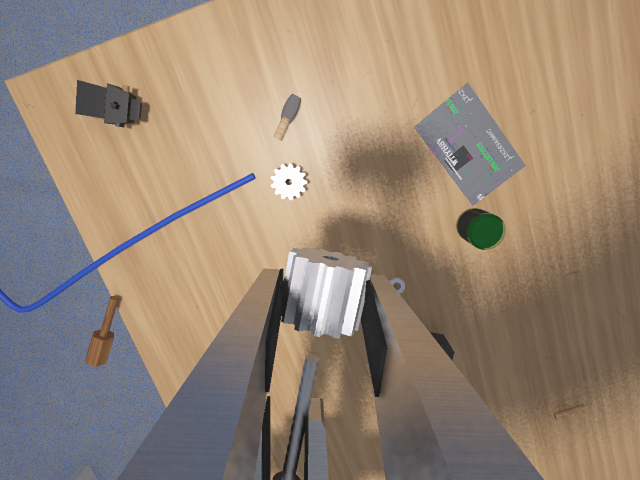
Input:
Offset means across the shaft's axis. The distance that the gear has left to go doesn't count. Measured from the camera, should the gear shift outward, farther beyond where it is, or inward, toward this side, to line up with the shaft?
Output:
Inward

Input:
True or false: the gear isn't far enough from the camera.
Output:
False

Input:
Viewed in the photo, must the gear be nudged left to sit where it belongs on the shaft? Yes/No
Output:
No

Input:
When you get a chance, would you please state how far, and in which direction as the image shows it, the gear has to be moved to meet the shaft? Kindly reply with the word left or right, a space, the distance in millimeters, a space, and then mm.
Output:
right 1 mm

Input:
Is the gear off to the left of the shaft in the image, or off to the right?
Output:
It's off to the left.
